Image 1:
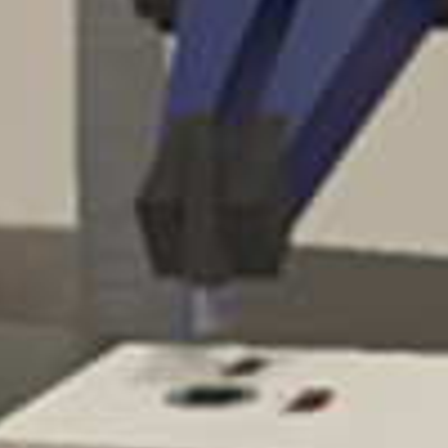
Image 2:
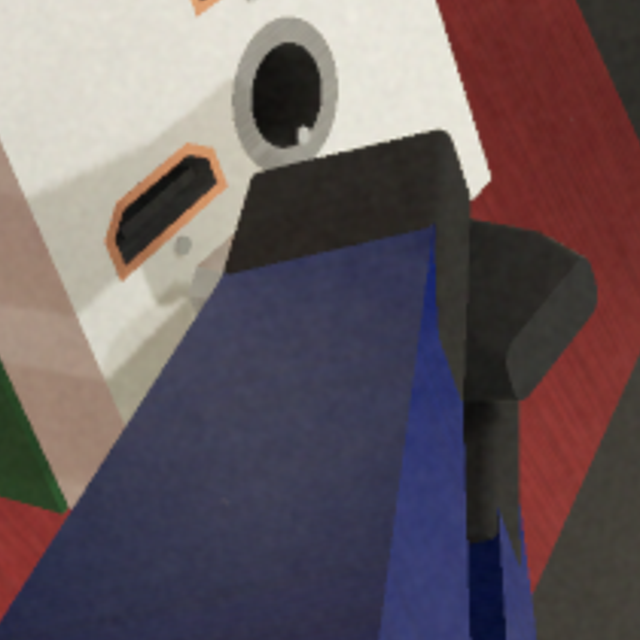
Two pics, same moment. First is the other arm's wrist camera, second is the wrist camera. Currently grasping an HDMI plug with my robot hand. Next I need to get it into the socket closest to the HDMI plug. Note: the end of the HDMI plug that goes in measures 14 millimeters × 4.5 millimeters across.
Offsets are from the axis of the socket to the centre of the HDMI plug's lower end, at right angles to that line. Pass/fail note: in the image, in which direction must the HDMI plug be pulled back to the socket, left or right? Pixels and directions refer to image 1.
Right
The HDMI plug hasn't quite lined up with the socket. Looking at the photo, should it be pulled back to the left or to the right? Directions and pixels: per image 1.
It should be pulled back to the right.
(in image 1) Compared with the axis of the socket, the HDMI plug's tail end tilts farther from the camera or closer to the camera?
Farther
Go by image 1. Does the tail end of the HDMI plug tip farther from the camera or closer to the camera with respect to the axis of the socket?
Farther
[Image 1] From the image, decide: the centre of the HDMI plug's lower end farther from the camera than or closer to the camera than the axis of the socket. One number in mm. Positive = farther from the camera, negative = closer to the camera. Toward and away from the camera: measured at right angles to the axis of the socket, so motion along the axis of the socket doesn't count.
1.9
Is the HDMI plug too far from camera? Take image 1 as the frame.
Yes
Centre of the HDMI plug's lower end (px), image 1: (218, 327)
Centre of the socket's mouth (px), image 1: (246, 366)
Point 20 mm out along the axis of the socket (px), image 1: (242, 266)
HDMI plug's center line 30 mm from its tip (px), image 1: (209, 175)
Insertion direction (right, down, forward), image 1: [0.02, 0.95, 0.32]
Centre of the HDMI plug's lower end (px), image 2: (234, 254)
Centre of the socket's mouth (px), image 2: (164, 202)
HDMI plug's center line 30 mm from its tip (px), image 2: (468, 307)
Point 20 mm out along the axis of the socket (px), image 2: (311, 218)
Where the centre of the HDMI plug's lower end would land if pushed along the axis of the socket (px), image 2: (180, 247)
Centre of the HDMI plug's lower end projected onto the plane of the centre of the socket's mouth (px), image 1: (219, 365)
